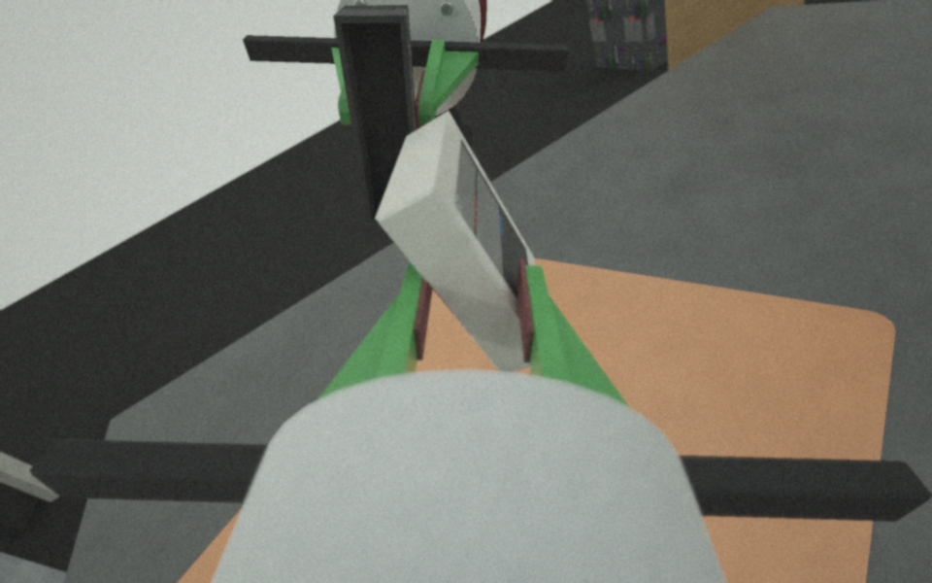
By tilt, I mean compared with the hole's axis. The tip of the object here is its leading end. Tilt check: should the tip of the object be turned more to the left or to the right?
left

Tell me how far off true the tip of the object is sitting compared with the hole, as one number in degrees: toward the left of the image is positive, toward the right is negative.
-6°

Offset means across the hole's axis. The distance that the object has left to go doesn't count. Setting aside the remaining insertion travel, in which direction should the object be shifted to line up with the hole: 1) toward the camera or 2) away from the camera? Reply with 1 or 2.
1

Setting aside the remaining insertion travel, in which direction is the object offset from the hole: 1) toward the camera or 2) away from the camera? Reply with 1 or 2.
2

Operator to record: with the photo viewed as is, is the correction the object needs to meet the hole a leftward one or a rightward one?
Leftward

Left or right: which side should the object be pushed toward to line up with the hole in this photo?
left

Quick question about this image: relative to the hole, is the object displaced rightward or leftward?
It's displaced rightward.

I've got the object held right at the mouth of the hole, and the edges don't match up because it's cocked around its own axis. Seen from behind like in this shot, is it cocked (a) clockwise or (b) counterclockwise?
b

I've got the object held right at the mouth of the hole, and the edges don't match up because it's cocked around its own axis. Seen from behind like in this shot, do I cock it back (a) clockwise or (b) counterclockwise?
a

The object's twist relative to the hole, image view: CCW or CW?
CCW

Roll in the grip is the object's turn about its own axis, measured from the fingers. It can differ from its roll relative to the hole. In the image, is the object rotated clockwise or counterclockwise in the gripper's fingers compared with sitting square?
counterclockwise

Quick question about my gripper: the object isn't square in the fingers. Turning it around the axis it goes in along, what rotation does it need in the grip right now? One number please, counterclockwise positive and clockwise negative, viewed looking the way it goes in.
-30°
